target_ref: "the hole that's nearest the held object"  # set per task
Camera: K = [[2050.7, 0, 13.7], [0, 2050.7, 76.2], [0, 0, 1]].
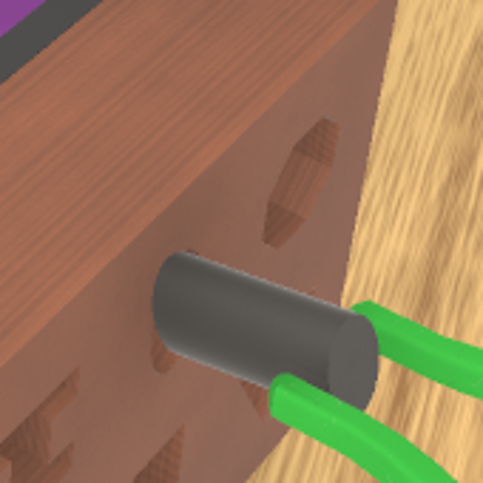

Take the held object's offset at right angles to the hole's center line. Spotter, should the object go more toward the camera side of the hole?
No

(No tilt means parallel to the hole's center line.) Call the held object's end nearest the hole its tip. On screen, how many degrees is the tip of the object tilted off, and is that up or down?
7°, down

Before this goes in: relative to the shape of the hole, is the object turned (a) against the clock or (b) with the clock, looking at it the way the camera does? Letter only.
a

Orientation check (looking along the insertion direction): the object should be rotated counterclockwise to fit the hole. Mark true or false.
False

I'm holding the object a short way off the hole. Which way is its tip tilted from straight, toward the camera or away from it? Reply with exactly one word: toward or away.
away

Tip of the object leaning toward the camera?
No

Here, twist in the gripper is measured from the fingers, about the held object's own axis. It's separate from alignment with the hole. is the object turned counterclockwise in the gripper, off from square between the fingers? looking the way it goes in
yes

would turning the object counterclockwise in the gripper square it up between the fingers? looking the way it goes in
no

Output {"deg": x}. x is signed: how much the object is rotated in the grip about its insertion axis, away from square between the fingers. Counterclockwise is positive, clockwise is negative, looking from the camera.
{"deg": 32}

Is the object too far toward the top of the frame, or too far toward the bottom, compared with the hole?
Too far toward the top

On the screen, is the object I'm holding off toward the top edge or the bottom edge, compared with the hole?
top

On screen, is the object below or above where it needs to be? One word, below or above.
above
